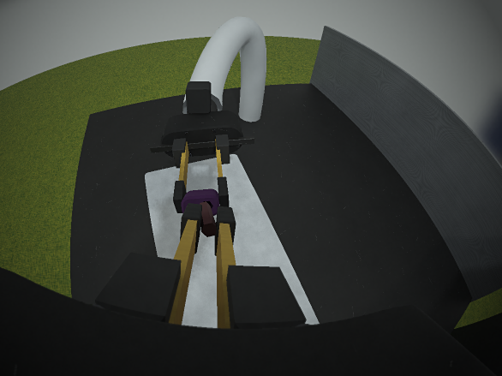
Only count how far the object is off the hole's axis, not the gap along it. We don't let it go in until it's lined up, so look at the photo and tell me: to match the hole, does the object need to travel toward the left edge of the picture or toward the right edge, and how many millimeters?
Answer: Toward the right edge, 2.1 mm
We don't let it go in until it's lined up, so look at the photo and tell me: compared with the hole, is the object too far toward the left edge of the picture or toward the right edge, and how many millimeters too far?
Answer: Toward the left edge, 2.1 mm
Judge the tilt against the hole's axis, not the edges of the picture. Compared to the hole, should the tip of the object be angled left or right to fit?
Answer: Right.
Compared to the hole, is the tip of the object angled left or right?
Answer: Left.
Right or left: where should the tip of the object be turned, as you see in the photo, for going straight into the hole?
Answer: right
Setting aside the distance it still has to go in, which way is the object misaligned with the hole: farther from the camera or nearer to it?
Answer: Nearer
